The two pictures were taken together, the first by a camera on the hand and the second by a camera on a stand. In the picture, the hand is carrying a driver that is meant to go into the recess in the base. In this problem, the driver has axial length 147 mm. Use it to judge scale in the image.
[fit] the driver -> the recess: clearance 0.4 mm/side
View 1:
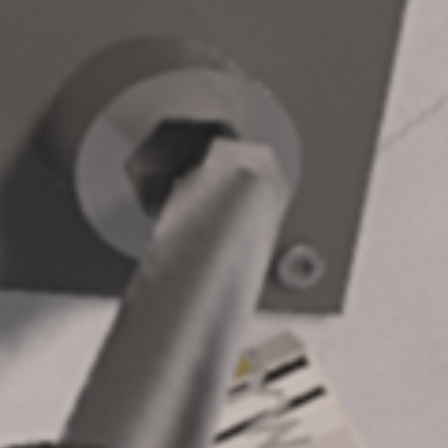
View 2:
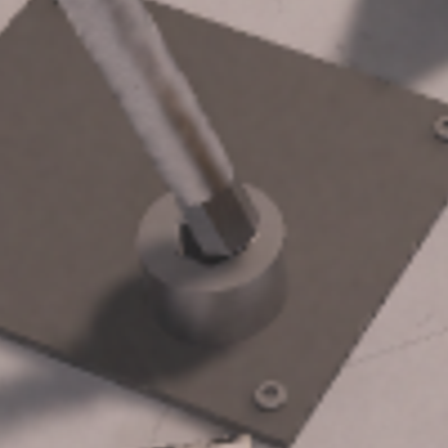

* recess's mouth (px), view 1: (187, 169)
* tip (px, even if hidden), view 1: (236, 180)
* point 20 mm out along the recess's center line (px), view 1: (261, 248)
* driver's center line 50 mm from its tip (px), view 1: (163, 370)
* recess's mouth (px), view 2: (210, 234)
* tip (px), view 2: (233, 236)
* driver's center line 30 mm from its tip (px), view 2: (138, 67)
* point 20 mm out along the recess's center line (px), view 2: (198, 135)
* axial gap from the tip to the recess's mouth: 1.7 mm
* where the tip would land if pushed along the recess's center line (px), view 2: (234, 244)
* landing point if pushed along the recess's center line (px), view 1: (230, 174)
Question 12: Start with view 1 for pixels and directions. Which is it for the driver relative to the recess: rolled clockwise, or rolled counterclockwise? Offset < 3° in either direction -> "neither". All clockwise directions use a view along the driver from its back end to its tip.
neither
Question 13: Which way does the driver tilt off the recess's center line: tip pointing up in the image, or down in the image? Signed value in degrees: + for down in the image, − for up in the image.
1
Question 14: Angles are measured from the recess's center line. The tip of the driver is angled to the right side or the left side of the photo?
It is angled to the right side.
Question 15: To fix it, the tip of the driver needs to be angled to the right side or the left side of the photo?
It needs to be angled to the left side.
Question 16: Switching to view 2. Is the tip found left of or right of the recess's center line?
right
